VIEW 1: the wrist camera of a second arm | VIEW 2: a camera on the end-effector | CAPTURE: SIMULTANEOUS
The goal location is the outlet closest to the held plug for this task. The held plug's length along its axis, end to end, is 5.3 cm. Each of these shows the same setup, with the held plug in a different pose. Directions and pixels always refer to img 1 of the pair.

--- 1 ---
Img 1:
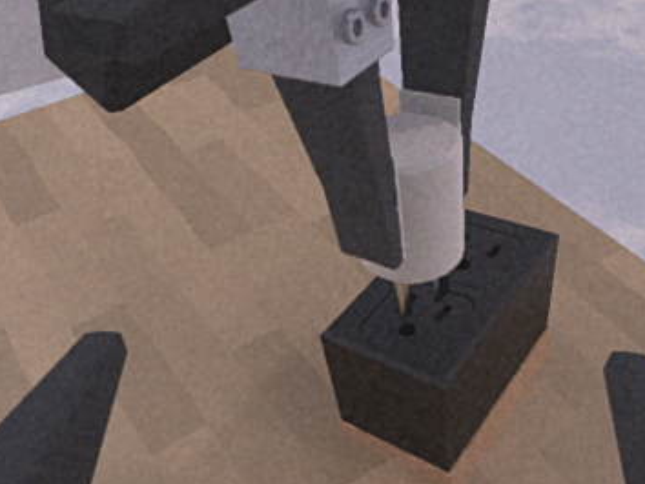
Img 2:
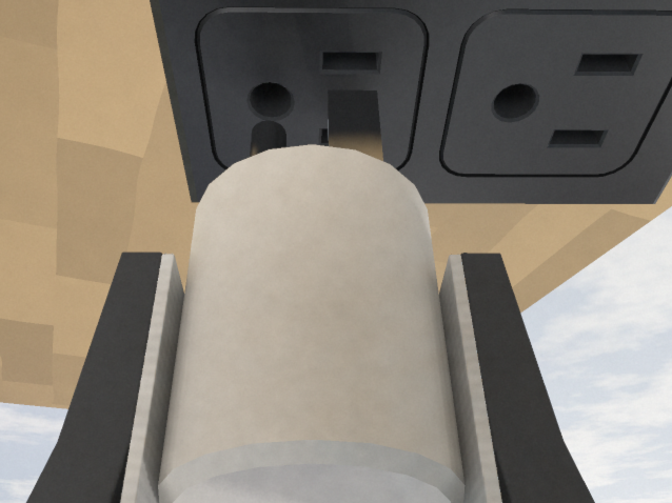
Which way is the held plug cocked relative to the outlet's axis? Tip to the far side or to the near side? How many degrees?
0 degrees

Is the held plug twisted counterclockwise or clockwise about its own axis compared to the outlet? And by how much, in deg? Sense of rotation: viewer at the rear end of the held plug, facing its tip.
0 degrees

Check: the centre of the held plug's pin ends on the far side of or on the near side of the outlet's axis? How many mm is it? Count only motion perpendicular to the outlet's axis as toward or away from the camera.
0.0 mm
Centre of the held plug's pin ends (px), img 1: [415, 301]
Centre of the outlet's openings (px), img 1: [417, 316]

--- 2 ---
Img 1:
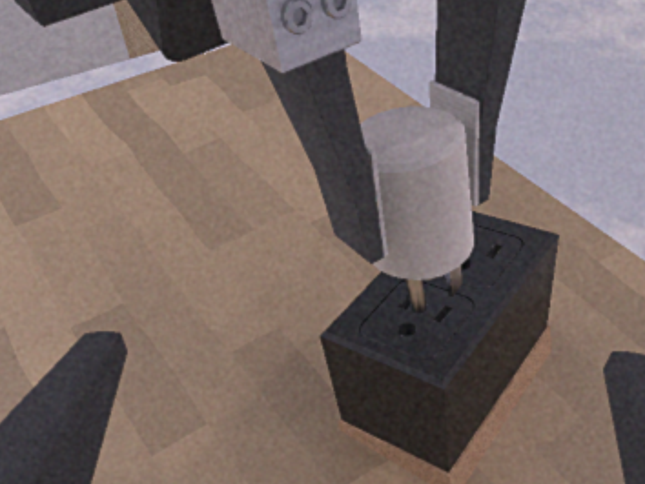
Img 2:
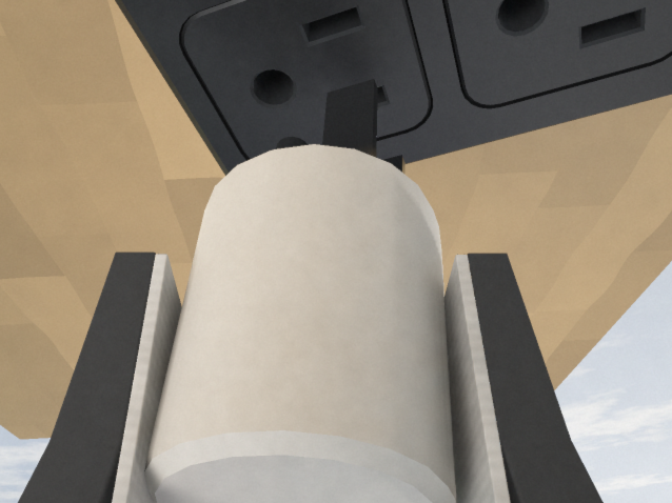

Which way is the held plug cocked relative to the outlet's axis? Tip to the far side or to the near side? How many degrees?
Far side, 1 degree

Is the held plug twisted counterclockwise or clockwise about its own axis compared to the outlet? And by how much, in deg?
Counterclockwise, 2 degrees

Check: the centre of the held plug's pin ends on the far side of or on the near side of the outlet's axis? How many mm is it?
Near side, 0.9 mm
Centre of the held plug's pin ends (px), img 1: [428, 296]
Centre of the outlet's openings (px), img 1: [417, 316]

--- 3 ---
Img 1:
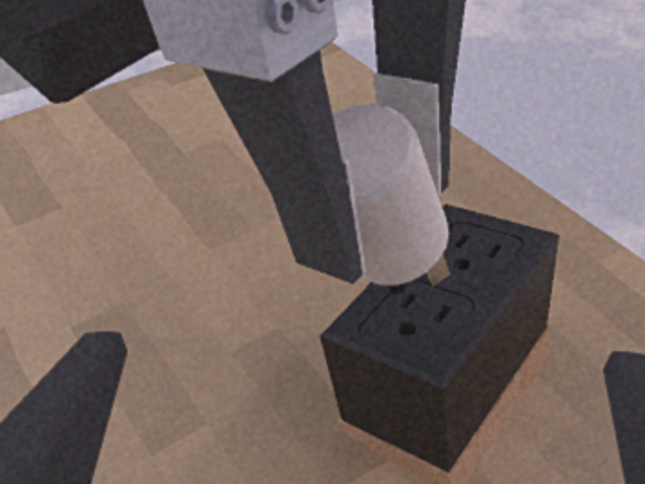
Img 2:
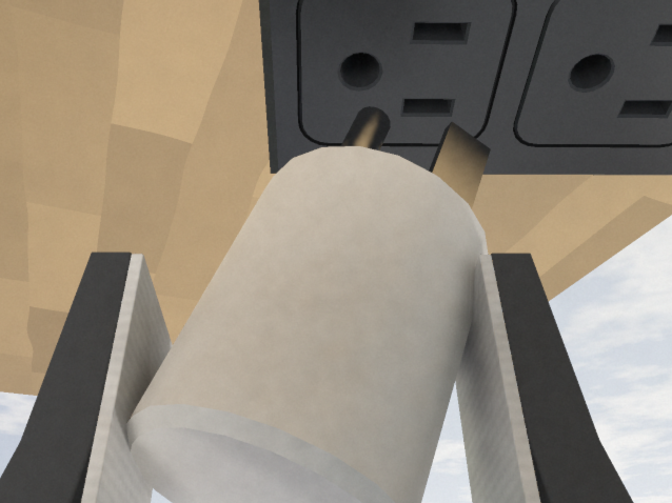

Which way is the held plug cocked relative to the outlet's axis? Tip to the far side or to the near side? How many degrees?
Far side, 16 degrees

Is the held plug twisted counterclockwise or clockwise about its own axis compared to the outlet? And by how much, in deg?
Clockwise, 27 degrees

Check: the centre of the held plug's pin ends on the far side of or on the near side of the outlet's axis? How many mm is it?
Far side, 0.2 mm
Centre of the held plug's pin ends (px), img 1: [414, 276]
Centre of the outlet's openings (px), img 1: [417, 316]

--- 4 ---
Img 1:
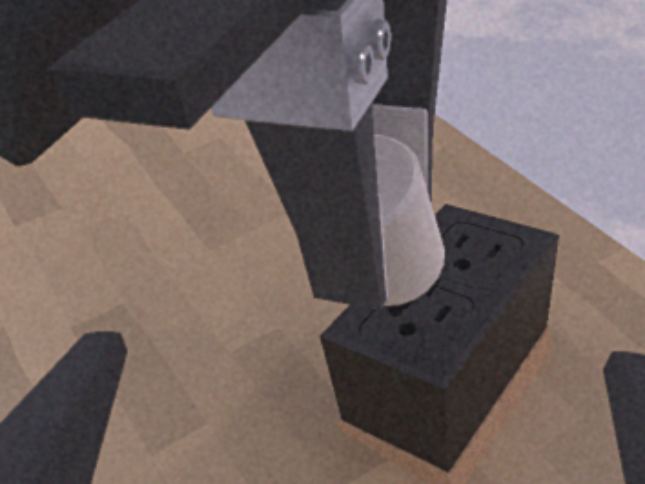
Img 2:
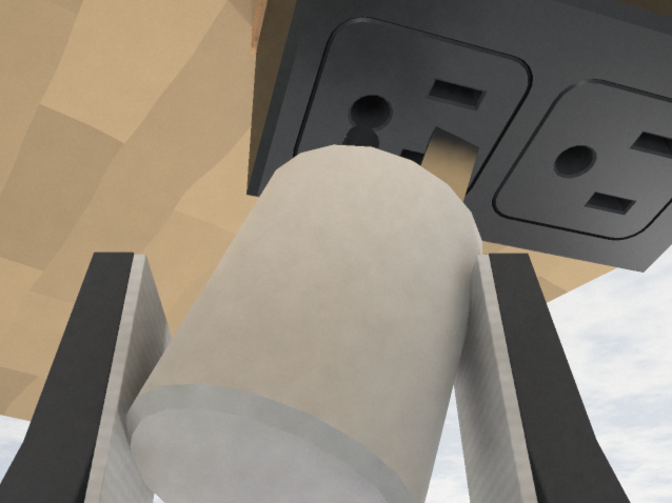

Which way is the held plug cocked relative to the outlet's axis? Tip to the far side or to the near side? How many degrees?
Far side, 18 degrees

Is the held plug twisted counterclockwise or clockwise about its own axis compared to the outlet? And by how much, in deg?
Clockwise, 2 degrees

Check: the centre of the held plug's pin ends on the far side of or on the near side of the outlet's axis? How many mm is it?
Near side, 1.2 mm
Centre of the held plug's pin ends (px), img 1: [406, 294]
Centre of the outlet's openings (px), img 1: [417, 316]

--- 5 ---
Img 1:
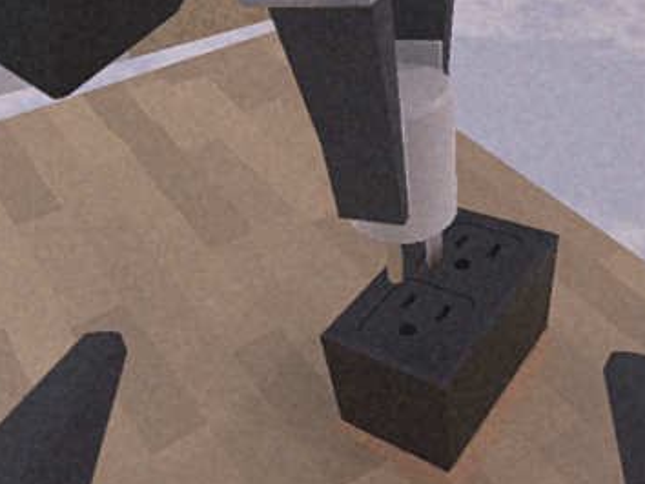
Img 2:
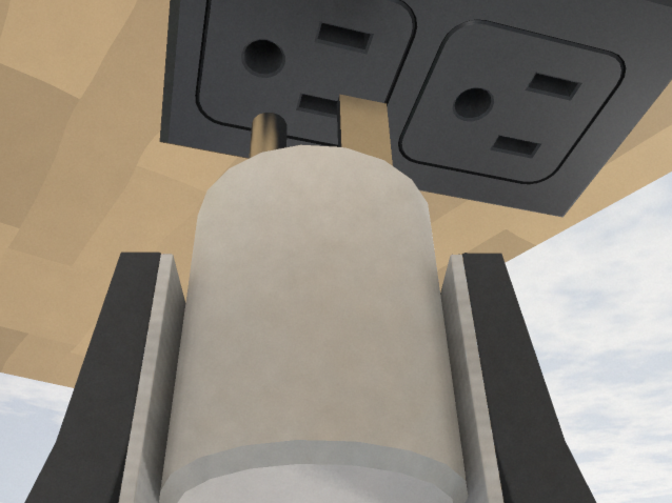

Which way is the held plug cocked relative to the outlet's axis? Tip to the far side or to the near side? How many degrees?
0 degrees

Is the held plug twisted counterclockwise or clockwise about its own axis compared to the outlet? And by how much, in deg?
Counterclockwise, 1 degree

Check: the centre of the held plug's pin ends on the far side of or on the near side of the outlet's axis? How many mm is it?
Far side, 2.5 mm
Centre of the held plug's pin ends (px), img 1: [407, 267]
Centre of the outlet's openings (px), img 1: [417, 316]

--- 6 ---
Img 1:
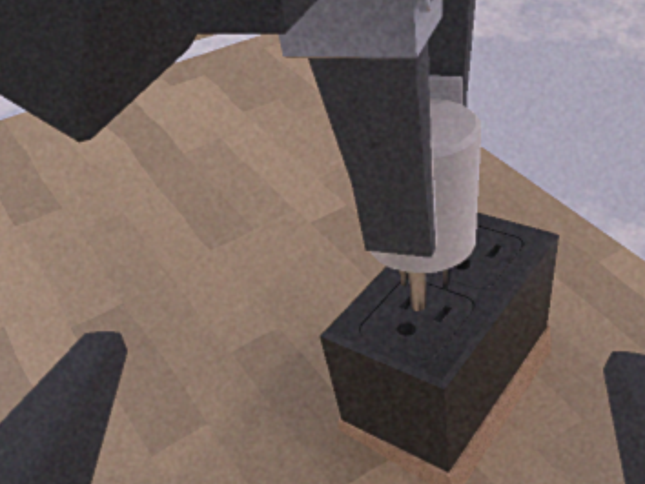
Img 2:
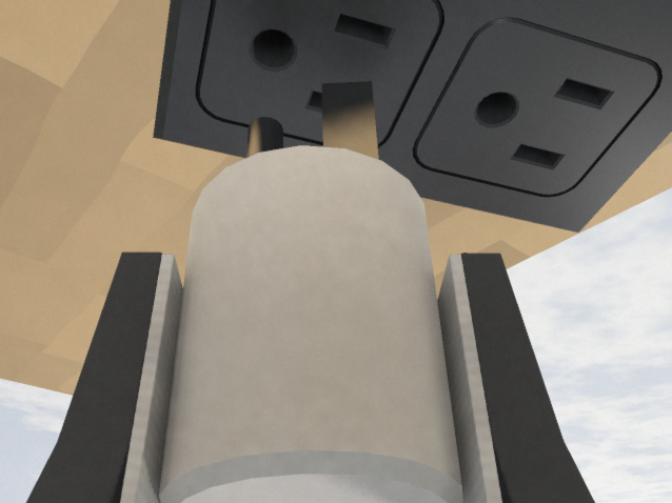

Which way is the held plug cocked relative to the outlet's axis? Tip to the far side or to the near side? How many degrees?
0 degrees

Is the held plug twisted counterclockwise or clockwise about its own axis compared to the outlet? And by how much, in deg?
Counterclockwise, 20 degrees

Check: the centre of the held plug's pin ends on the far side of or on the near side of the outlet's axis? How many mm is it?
Near side, 1.4 mm
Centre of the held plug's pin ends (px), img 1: [422, 293]
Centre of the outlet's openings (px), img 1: [417, 316]
